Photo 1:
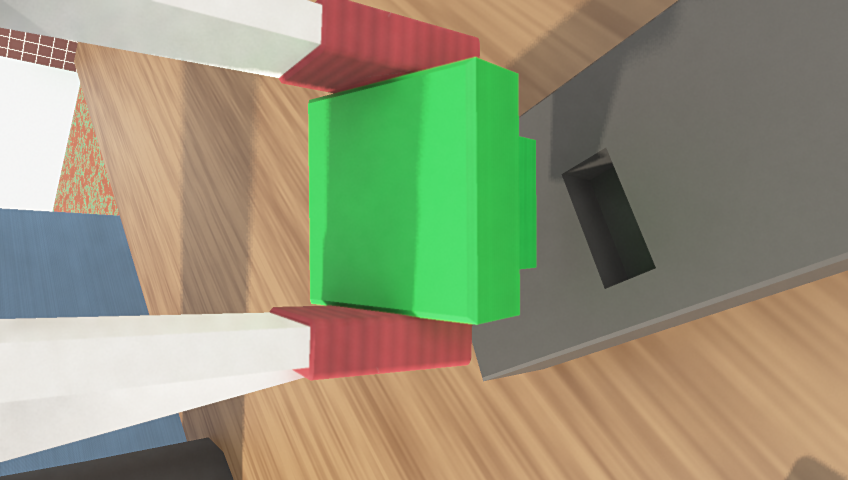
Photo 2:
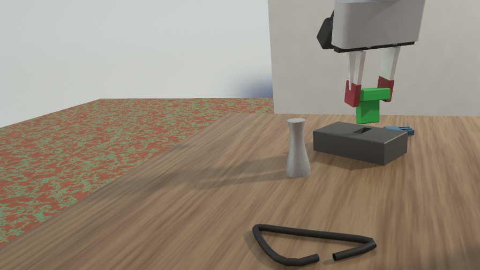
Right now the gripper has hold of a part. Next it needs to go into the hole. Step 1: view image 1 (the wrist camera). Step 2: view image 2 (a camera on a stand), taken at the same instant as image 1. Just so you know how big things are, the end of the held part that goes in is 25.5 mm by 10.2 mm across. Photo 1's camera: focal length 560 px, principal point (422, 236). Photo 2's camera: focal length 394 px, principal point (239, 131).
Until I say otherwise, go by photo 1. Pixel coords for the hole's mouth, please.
(605, 217)
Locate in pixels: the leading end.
(516, 205)
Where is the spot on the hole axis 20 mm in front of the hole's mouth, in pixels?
(549, 210)
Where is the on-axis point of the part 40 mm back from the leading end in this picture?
(379, 196)
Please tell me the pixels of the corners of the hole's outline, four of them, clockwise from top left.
(561, 174), (606, 147), (656, 268), (604, 289)
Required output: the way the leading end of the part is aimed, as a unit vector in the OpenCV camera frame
[0.66, -0.01, 0.75]
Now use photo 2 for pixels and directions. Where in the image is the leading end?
(367, 122)
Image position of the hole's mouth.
(362, 130)
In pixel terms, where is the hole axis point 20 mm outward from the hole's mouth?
(362, 114)
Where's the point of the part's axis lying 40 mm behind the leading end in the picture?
(367, 89)
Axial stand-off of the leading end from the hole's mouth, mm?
12.8 mm
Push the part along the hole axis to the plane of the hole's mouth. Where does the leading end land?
(367, 133)
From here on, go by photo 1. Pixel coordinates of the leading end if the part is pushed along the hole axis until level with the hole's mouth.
(551, 209)
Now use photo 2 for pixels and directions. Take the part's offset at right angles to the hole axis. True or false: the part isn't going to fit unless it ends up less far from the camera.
False
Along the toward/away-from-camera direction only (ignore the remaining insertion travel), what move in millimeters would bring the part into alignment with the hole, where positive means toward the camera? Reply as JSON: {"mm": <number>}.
{"mm": -11.8}
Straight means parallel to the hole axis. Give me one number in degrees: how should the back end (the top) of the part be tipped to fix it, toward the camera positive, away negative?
+7°
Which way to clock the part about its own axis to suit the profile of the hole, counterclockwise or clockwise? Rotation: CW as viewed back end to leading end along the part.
Counterclockwise
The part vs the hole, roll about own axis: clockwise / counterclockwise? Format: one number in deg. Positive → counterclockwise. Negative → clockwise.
-24
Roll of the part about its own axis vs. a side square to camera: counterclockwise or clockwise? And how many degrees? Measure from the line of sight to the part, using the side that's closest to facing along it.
Counterclockwise, 36°
